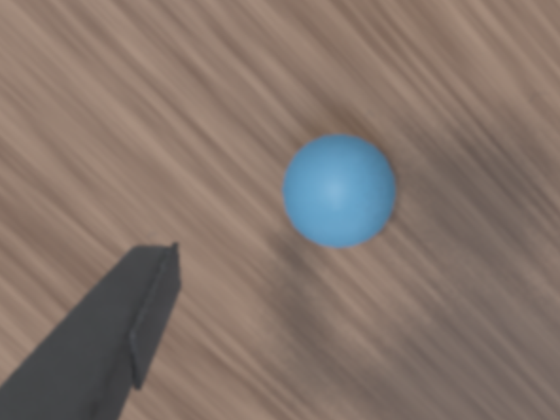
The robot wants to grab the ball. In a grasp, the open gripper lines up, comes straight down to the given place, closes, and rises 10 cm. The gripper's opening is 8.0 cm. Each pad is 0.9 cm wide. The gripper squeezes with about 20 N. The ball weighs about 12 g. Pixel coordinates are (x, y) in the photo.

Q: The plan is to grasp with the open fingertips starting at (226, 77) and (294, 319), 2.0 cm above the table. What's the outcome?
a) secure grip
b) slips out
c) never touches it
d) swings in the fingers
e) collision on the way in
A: c
